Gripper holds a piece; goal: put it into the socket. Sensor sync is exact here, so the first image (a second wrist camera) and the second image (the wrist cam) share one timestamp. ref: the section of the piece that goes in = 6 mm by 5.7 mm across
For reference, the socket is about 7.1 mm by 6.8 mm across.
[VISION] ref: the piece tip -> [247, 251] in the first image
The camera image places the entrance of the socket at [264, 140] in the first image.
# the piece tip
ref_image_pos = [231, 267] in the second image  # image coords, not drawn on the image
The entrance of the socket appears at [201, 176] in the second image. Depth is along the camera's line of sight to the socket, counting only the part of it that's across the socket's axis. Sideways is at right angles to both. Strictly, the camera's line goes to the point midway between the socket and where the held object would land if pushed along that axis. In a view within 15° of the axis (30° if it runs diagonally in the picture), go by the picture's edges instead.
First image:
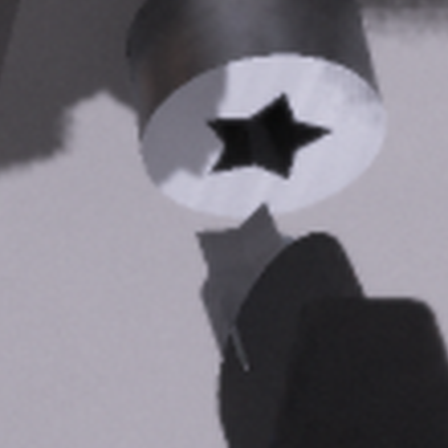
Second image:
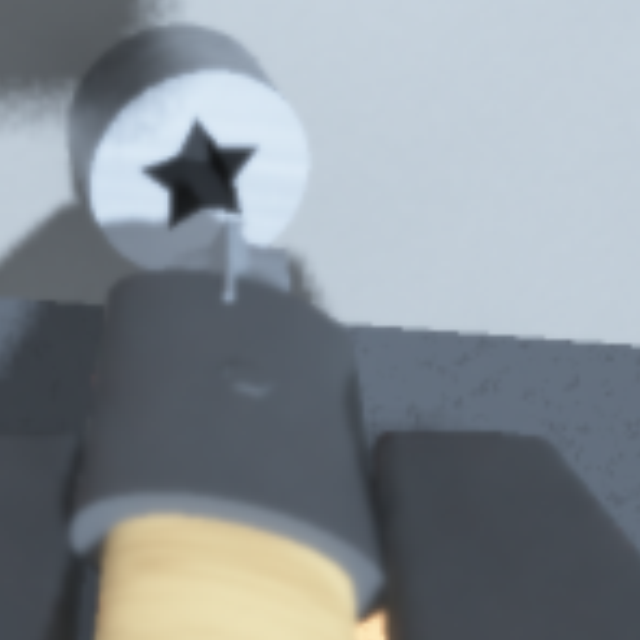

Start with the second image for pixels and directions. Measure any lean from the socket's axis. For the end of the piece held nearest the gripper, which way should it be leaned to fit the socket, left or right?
right
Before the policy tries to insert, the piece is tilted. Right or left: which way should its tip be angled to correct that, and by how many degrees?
Left, 11 degrees
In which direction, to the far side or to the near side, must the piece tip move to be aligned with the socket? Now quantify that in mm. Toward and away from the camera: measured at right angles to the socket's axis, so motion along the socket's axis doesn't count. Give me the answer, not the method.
2 mm to the near side
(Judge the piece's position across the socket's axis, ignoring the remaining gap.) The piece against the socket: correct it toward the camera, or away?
toward the camera
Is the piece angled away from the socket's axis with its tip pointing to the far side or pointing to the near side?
Far side
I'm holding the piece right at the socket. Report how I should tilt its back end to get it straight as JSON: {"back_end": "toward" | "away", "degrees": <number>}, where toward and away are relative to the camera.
{"back_end": "away", "degrees": 11}
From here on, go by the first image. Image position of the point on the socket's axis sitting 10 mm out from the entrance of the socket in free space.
[294, 295]
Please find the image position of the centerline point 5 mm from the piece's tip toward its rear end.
[272, 314]
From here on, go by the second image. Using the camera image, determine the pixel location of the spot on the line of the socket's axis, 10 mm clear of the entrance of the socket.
[248, 259]
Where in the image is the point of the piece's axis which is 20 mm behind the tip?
[230, 458]
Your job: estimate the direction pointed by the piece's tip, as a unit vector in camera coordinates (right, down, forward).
[-0.01, -0.32, 0.95]
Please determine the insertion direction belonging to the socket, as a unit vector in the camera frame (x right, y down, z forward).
[-0.27, -0.39, 0.88]
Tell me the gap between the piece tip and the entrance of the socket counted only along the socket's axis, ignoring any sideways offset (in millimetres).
7
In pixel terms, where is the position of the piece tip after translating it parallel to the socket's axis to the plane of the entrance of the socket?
[197, 206]
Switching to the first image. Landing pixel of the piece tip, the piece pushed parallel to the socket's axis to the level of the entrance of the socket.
[228, 140]
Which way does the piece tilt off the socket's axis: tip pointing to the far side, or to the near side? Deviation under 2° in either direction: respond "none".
Far side
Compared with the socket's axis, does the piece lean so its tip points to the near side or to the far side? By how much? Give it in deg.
14° to the far side
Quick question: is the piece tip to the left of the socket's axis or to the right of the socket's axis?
Left
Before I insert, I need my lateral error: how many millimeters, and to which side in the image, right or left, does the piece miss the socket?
2 mm, left
